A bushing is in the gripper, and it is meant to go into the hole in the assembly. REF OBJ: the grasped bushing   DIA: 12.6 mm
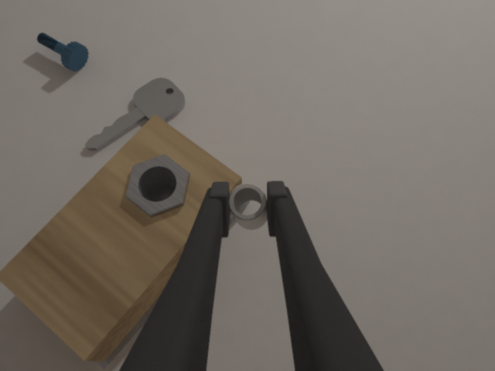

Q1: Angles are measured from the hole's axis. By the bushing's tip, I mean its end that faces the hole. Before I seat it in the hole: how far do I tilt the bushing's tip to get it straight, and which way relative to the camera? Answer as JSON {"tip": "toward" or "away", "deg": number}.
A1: {"tip": "toward", "deg": 5}

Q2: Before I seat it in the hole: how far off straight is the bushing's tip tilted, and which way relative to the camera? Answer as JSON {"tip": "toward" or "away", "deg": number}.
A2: {"tip": "away", "deg": 5}

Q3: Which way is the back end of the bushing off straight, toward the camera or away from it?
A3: Toward the camera, by 5°.

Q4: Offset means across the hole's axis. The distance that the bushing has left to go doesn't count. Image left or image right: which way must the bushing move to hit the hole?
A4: Image left

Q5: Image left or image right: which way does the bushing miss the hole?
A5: Image right

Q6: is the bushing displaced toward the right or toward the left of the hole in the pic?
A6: toward the right

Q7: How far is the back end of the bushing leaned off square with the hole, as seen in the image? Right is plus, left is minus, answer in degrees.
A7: -6°

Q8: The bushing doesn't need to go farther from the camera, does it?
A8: Yes, it does.
